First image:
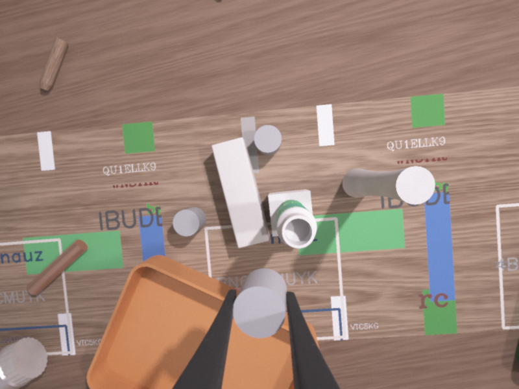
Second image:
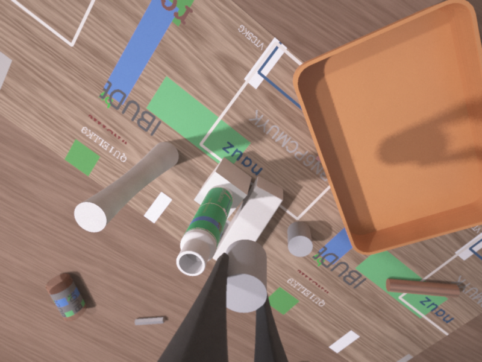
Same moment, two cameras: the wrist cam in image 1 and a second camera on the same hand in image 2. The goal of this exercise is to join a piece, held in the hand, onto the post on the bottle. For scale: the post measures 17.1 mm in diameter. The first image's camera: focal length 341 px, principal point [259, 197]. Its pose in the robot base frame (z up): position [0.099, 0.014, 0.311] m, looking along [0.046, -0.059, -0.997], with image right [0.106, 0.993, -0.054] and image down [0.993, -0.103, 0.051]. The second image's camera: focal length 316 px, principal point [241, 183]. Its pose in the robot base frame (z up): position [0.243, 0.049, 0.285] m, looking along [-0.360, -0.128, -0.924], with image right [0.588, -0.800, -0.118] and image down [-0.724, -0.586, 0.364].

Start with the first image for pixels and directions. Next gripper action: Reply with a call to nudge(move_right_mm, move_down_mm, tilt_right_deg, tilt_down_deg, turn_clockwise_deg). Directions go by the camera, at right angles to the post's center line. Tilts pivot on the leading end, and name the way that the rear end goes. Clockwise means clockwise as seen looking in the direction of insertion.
nudge(17.1, -29.1, 3, -1, 0)
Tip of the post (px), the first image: [298, 232]
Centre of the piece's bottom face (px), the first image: [264, 289]
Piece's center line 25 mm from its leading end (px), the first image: [259, 309]
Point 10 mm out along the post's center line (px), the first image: [299, 235]
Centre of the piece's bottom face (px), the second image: [245, 256]
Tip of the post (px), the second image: [190, 263]
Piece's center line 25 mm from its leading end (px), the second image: [242, 288]
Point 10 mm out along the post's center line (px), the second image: [185, 274]
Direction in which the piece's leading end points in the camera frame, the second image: [0.07, -0.38, 0.92]
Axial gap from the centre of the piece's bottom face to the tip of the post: 4 mm
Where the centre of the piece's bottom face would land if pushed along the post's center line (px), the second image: [246, 252]
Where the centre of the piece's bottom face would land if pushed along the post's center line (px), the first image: [264, 287]
